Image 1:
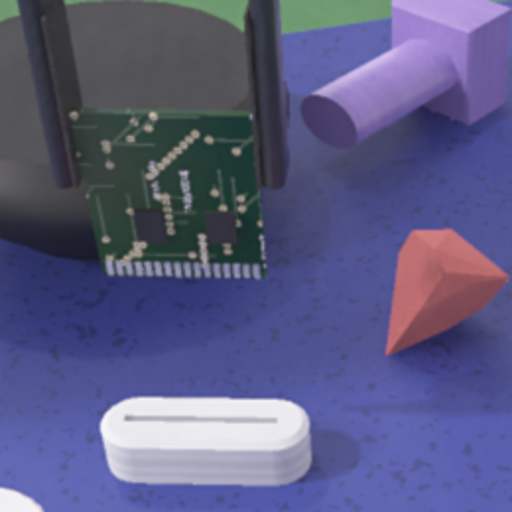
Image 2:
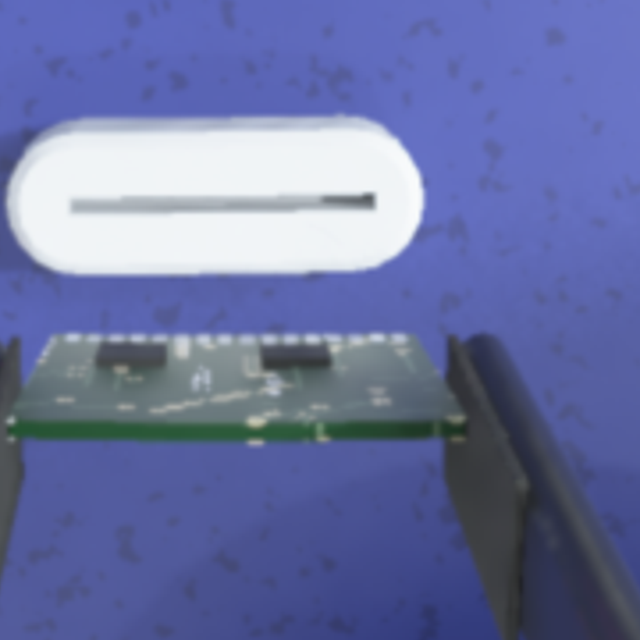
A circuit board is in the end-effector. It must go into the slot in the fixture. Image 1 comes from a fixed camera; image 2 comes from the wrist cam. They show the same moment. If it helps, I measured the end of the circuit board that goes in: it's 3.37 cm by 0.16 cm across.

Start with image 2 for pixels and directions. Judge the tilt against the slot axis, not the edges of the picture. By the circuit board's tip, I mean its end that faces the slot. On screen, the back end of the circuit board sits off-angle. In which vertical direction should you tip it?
Down

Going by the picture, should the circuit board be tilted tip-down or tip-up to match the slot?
tip-up

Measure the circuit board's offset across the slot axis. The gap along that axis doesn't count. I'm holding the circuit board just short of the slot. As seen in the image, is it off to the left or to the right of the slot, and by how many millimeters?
To the right, 0.6 mm

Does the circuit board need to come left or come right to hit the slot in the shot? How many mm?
Left, 0.6 mm

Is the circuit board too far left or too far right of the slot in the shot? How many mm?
Right, 0.6 mm

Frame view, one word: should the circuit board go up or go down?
up
